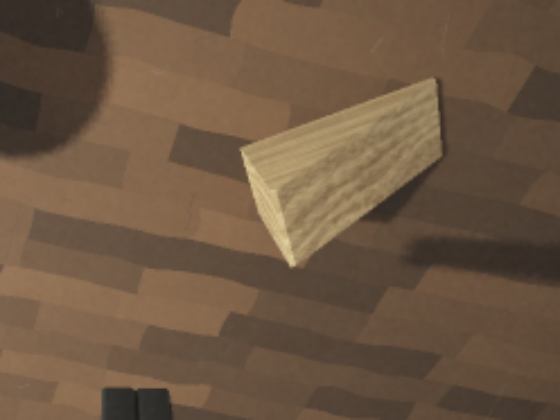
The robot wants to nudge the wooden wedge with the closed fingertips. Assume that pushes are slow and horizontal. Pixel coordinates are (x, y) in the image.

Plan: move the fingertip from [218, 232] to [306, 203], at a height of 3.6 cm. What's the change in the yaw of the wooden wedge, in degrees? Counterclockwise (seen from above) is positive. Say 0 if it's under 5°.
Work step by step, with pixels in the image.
In the image, it goes mostly right.
The center of mass is at [325, 173]. Projected to the push's height, it's at [345, 192].
The push's line passes through the center of mass.
Pushing right, through the center of mass, slides it with almost no turn.
Answer: 0
